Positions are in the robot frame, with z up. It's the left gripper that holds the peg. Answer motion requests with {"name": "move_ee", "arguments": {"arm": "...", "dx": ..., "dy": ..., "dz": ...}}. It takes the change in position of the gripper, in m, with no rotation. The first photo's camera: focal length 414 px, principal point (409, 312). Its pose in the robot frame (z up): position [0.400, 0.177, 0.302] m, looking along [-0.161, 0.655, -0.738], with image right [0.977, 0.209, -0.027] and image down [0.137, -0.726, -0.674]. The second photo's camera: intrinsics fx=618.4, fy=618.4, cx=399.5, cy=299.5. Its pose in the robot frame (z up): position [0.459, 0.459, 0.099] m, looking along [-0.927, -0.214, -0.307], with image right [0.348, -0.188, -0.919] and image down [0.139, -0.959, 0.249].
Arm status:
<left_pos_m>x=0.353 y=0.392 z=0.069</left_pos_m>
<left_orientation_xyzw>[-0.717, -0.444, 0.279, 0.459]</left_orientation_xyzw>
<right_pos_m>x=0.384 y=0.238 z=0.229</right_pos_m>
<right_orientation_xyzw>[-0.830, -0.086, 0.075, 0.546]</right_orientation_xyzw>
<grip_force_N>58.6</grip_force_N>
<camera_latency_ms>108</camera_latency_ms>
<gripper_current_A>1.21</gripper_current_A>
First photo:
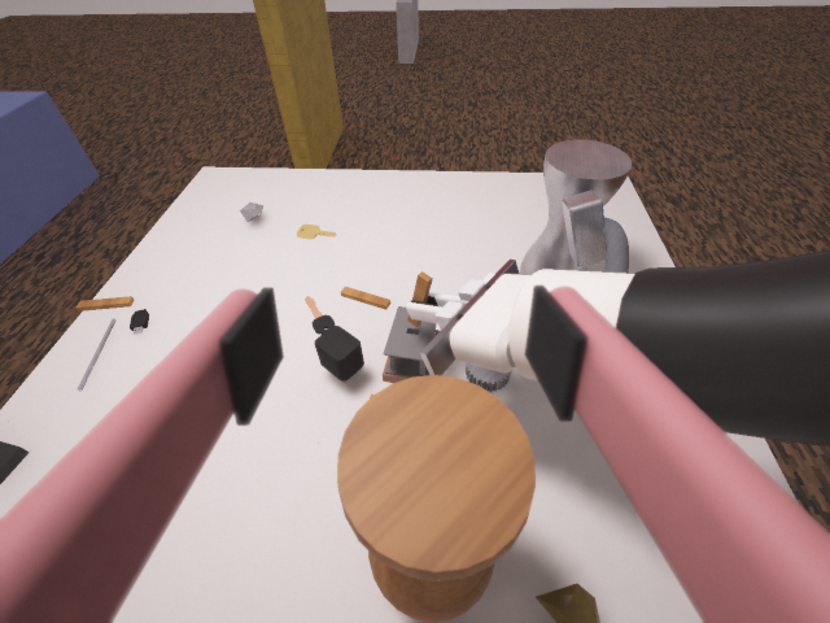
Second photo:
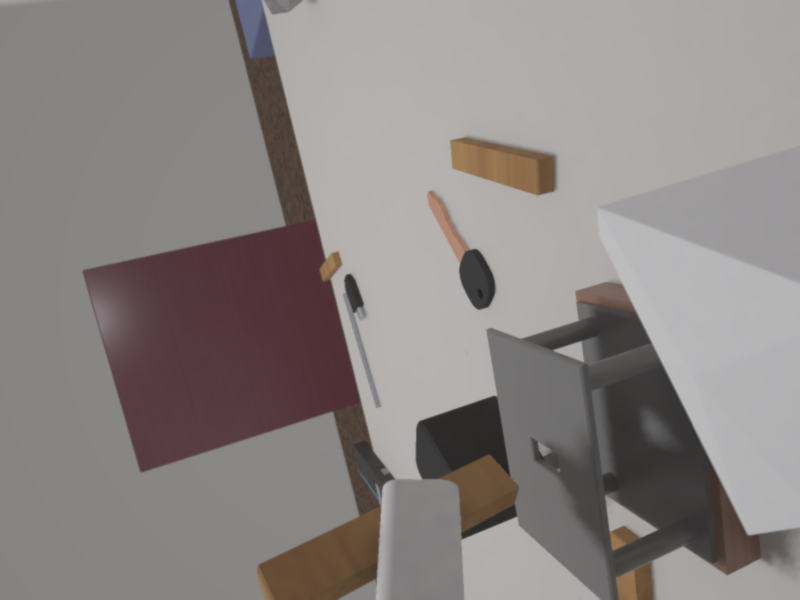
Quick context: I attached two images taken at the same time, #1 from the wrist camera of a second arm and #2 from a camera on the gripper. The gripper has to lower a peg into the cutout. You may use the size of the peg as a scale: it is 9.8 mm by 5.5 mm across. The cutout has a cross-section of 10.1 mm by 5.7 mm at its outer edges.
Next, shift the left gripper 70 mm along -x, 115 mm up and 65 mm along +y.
{"name": "move_ee", "arguments": {"arm": "left", "dx": -0.070, "dy": 0.065, "dz": 0.115}}
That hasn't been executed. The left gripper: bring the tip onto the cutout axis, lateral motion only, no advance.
{"name": "move_ee", "arguments": {"arm": "left", "dx": -0.001, "dy": 0.000, "dz": 0.000}}
